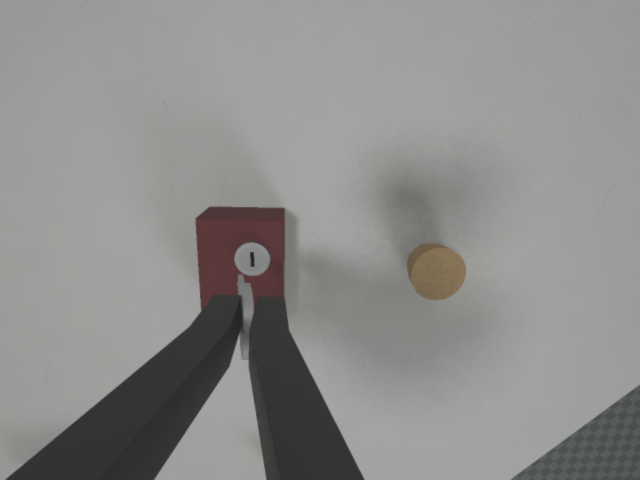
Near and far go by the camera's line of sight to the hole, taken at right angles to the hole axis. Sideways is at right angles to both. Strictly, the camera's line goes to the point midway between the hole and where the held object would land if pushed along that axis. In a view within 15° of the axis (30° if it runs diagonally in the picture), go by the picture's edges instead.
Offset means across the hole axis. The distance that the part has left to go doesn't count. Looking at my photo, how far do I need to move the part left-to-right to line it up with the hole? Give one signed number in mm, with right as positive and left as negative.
+1.6 mm
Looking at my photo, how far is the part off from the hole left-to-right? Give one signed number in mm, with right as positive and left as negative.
-1.6 mm
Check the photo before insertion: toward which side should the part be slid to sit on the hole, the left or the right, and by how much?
The right, 1.6 mm
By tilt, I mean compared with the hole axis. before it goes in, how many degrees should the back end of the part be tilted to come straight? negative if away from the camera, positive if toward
-7.5°
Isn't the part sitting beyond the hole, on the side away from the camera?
No
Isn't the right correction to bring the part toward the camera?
No
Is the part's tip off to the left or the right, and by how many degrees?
The left, 9.2°
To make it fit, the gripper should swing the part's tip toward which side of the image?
Right
